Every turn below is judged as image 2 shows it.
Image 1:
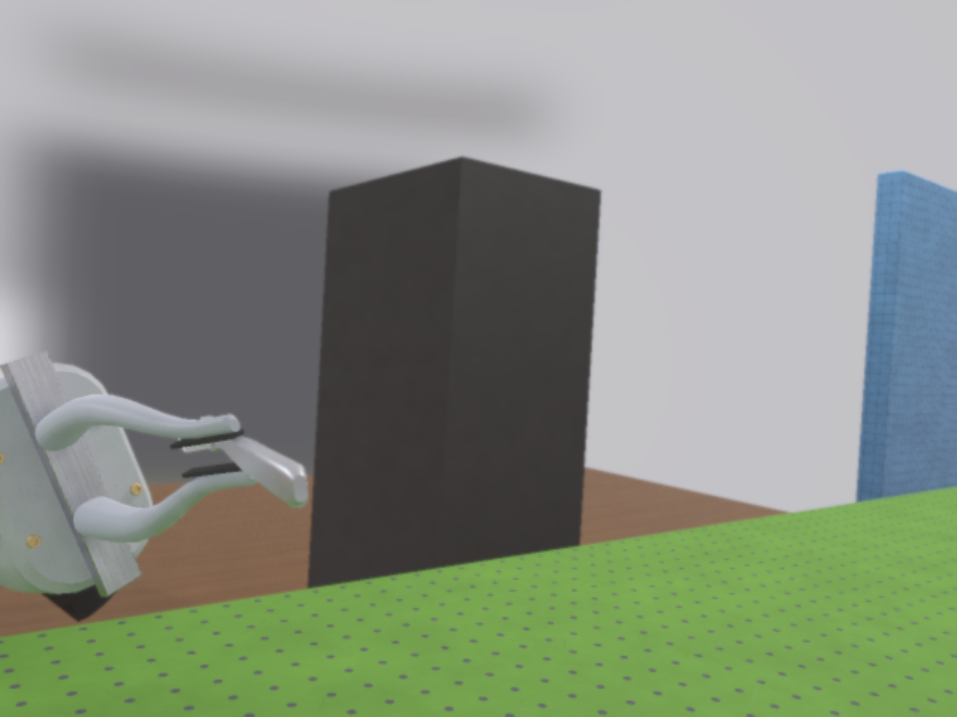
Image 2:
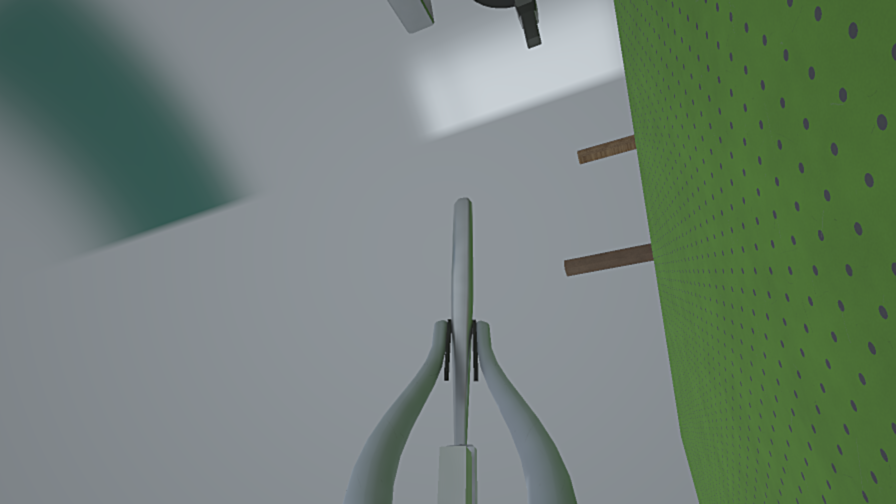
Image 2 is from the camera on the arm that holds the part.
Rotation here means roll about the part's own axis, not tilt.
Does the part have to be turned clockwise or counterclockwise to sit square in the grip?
Clockwise
